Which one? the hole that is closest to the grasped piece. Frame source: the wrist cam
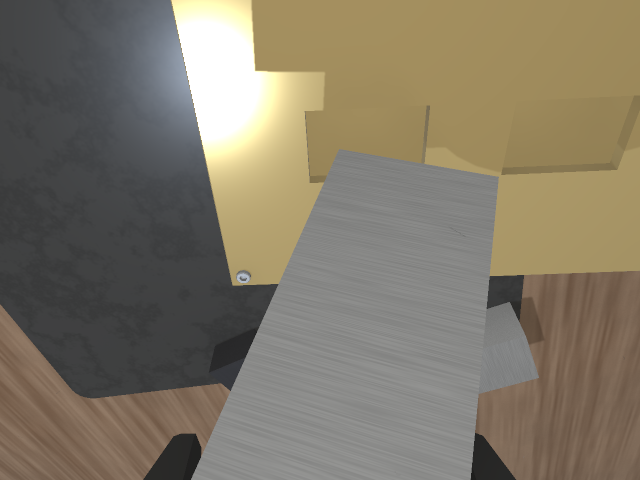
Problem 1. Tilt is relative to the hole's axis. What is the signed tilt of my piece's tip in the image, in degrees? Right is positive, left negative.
21°
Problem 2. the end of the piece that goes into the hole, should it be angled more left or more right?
left
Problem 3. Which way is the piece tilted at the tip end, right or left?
Right
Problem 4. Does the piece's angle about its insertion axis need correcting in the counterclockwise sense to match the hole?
Yes.
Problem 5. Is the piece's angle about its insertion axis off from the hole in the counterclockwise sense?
No.
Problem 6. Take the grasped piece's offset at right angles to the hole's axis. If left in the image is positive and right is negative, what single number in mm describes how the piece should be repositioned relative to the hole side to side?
+8.4 mm
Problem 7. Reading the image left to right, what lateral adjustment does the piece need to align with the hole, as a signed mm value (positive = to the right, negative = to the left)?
-8.4 mm
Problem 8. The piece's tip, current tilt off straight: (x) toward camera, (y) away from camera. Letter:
x
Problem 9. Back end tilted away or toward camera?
away
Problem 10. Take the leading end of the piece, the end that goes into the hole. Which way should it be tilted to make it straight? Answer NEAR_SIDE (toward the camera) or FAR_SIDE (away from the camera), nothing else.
FAR_SIDE
